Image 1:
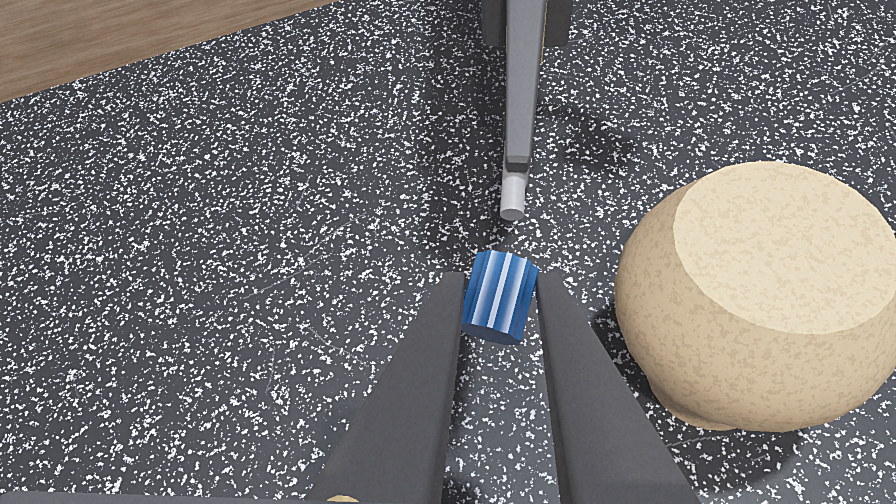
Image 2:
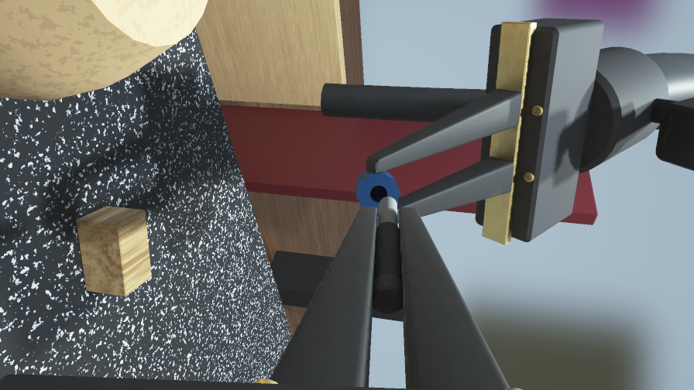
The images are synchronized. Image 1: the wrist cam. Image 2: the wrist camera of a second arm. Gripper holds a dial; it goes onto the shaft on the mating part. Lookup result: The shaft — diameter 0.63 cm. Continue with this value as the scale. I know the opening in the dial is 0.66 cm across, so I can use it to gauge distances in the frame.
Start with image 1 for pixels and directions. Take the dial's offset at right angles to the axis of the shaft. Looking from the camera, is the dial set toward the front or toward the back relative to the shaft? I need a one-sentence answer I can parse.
It is set toward the back.
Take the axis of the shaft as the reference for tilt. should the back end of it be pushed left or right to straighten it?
right
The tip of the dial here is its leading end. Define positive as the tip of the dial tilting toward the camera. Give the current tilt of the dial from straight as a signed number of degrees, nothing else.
6
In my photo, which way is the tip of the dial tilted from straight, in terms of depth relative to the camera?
Toward the camera
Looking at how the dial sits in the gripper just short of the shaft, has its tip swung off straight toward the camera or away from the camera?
Its tip has swung 6° toward the camera.
